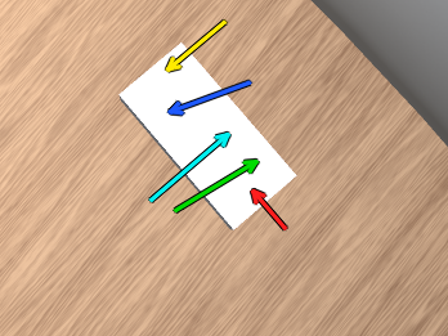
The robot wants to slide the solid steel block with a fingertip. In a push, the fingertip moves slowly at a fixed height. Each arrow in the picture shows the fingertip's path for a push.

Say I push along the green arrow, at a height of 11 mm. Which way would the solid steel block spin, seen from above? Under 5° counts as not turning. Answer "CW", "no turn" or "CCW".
CCW
